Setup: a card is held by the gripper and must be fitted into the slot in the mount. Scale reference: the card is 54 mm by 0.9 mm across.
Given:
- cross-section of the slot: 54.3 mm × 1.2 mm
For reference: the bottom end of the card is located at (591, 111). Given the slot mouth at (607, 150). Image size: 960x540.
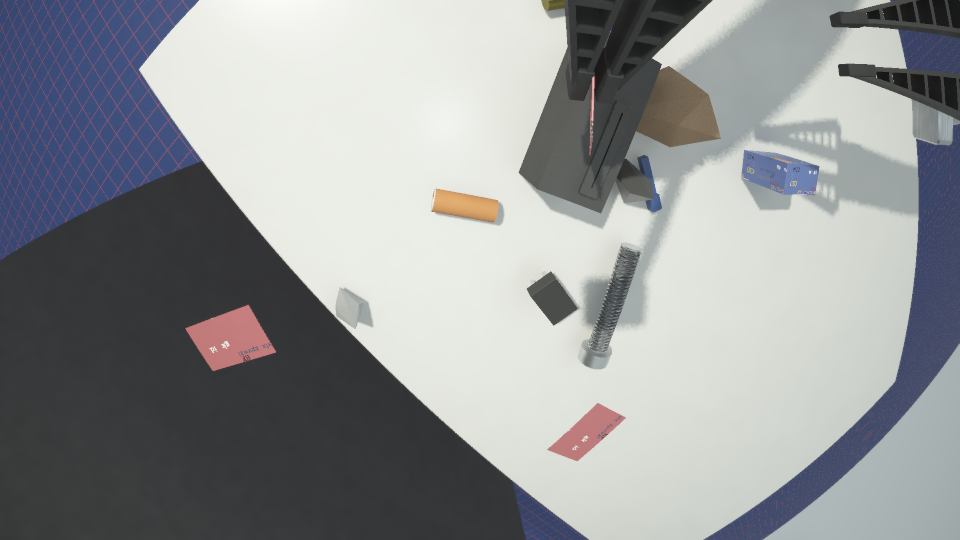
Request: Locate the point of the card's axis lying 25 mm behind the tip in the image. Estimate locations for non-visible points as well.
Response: (591, 102)

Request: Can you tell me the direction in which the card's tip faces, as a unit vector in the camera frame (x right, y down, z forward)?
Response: [0.25, -0.20, 0.95]

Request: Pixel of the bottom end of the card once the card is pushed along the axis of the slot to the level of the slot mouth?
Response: (584, 110)

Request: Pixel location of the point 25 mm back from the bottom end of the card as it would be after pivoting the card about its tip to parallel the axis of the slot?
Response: (608, 114)

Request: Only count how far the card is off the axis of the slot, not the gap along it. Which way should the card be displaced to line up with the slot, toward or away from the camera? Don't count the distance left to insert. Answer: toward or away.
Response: away

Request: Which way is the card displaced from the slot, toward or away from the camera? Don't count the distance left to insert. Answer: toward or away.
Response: toward

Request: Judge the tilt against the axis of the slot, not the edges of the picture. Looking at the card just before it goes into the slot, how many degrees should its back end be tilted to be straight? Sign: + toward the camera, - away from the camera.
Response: -24°

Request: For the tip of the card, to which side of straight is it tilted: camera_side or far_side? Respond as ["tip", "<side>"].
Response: ["tip", "far_side"]

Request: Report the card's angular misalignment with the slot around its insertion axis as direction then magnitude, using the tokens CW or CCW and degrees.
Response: CCW 18

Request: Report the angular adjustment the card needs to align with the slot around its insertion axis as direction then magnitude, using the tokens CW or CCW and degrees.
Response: CW 18

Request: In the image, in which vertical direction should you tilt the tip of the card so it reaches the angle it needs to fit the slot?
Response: Up
